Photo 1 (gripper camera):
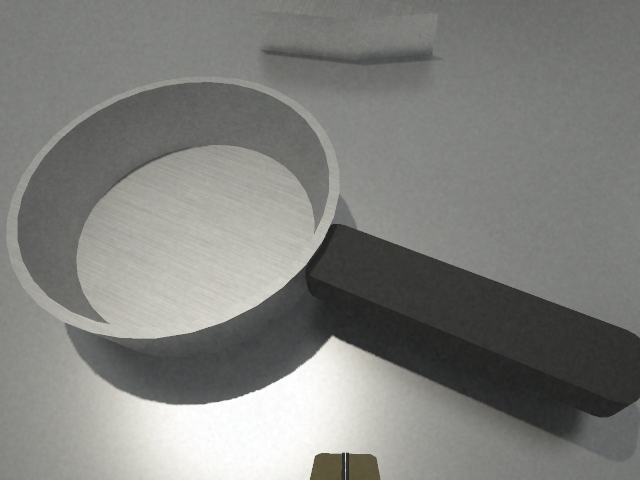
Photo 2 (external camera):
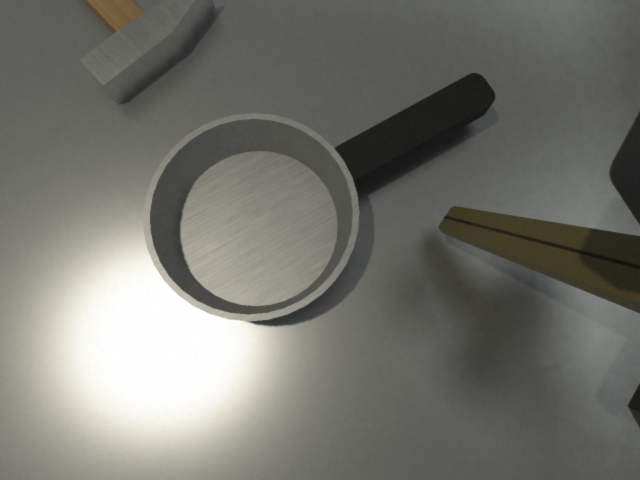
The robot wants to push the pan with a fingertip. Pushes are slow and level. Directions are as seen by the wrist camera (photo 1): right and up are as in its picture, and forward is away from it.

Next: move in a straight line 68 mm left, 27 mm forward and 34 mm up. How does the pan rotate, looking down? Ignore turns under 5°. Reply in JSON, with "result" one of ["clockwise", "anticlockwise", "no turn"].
{"result": "clockwise"}

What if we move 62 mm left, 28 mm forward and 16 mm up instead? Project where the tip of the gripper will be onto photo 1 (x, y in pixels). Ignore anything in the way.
(143, 368)
